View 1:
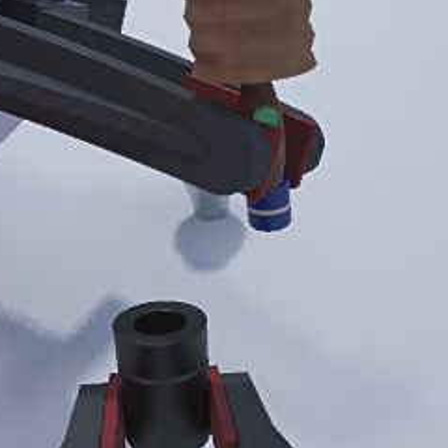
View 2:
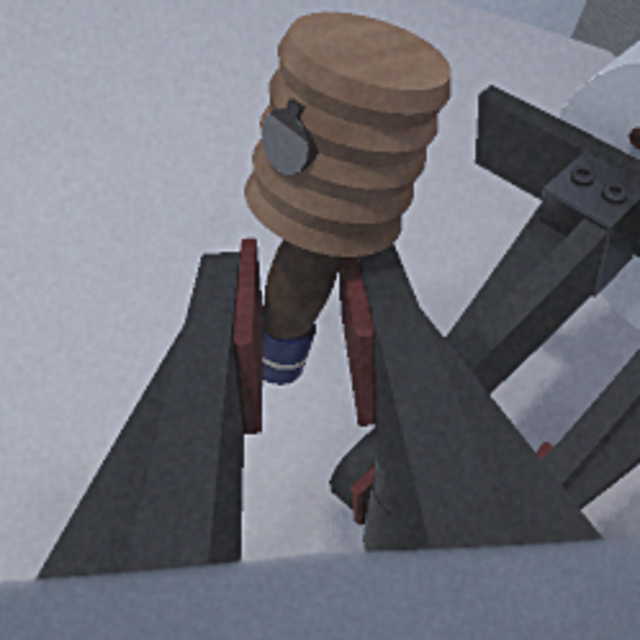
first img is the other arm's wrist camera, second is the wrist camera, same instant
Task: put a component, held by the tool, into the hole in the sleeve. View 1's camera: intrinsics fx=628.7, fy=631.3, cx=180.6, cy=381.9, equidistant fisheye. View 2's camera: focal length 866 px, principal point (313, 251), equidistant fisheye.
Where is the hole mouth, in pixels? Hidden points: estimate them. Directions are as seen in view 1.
(159, 321)

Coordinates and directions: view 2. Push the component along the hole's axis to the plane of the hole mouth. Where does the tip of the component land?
(274, 419)

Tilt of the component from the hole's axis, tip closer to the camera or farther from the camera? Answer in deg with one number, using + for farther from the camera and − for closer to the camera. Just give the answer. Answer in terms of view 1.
9.1

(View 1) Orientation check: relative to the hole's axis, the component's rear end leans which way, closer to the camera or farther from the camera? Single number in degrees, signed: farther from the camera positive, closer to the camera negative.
-9.1

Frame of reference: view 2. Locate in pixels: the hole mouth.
(430, 458)

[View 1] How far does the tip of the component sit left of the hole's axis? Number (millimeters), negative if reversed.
-19.4

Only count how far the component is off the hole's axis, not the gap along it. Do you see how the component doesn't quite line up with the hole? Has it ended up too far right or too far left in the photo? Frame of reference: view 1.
It's ended up too far right.

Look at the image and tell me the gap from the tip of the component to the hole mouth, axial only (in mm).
12.0 mm

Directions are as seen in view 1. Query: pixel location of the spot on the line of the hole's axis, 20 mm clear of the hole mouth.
(151, 205)

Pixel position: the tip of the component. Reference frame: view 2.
(276, 365)

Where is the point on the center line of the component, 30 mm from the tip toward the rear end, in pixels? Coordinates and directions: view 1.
(253, 56)

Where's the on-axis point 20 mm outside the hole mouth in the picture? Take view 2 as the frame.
(452, 365)

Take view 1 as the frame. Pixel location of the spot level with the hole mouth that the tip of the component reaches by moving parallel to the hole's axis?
(269, 283)

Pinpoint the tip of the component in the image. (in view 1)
(270, 221)

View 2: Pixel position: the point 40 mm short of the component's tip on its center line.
(349, 122)

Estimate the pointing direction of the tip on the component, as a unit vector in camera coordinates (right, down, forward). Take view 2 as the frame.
[-0.23, 0.77, 0.60]

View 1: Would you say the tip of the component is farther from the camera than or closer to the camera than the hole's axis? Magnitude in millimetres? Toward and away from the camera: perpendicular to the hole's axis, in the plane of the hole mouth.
Farther, 14.3 mm

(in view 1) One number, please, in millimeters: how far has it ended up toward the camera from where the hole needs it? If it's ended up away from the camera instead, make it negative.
-14.3 mm
